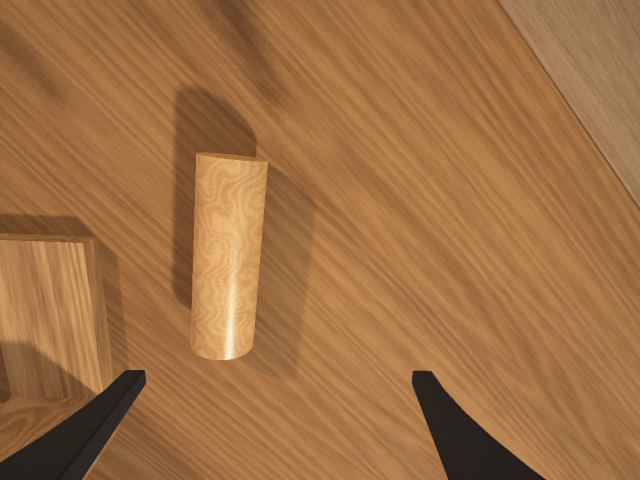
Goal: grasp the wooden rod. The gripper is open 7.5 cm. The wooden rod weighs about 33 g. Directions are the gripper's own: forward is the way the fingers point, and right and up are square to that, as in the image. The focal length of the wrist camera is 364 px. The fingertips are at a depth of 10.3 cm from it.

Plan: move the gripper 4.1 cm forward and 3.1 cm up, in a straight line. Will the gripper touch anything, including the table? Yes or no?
No

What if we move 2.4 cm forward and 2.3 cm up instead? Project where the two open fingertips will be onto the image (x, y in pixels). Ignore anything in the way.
(170, 271) and (399, 272)
